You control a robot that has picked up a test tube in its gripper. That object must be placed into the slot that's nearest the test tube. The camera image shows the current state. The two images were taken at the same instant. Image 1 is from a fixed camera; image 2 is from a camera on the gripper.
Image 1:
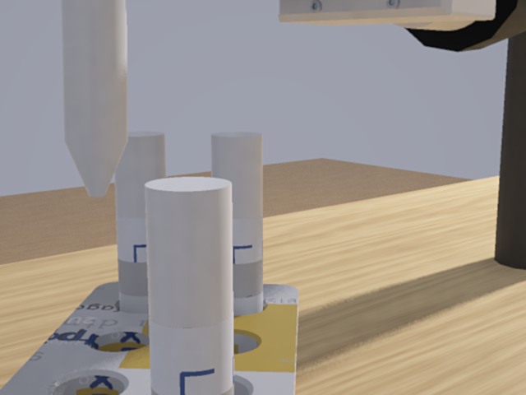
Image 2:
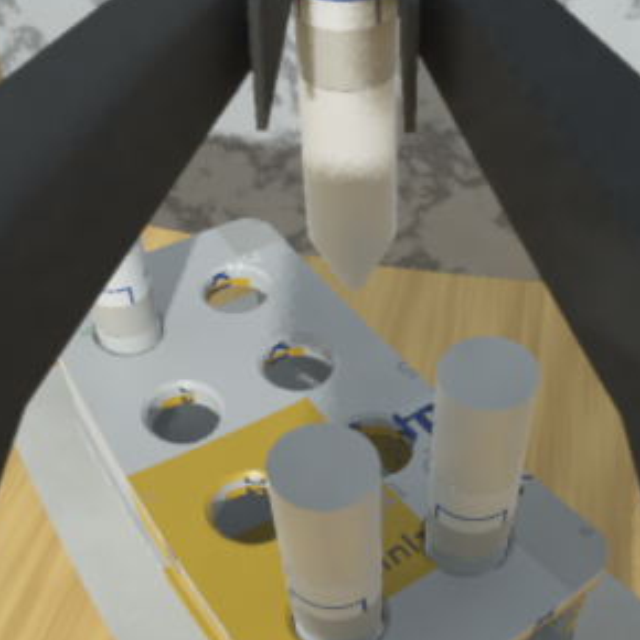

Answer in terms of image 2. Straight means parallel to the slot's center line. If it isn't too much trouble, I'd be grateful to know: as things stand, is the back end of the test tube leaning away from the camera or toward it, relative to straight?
Toward

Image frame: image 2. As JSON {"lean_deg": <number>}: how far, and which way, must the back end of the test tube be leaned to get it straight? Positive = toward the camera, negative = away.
{"lean_deg": -2}

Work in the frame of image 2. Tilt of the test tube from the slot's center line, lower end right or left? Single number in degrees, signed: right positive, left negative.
1

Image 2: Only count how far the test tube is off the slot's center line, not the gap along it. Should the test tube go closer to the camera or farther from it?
Closer

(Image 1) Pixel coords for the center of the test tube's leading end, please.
(97,195)

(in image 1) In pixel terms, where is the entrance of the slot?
(120,338)

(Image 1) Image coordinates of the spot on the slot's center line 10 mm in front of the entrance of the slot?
(119,305)

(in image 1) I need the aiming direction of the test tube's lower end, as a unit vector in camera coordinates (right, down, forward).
[-0.02, 0.99, 0.17]

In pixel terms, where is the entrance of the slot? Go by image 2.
(374,444)

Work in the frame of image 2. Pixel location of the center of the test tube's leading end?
(353,283)

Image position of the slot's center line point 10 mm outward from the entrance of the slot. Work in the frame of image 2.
(373,419)

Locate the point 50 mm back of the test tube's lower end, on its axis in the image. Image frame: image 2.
(346,68)

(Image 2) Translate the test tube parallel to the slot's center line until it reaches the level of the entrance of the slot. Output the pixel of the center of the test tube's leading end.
(357,413)

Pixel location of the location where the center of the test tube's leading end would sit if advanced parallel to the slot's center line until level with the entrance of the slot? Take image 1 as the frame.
(103,351)

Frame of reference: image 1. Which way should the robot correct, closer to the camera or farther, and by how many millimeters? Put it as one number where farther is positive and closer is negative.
+8.4 mm

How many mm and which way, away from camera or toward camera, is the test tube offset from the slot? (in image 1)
8.4 mm toward the camera.
